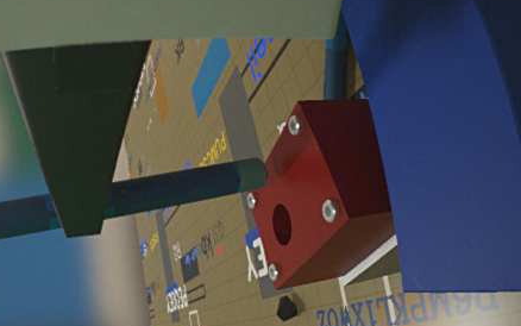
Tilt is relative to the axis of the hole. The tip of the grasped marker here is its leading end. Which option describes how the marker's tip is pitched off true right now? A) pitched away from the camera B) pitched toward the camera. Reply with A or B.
A
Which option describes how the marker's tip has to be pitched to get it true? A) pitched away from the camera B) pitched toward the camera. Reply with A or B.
B
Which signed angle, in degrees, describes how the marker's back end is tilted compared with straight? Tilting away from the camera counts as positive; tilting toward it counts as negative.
-7°
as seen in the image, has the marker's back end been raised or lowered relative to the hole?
it's been lowered.
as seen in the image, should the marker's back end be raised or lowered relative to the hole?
it should be raised.
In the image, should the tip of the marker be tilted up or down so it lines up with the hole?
down
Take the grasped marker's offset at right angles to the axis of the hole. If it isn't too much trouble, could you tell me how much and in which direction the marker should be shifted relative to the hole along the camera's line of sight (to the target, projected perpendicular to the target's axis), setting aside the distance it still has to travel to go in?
1.6 mm toward the camera
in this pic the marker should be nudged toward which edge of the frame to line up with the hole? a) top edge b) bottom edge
b
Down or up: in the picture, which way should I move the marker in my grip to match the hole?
down
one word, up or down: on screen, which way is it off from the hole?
up
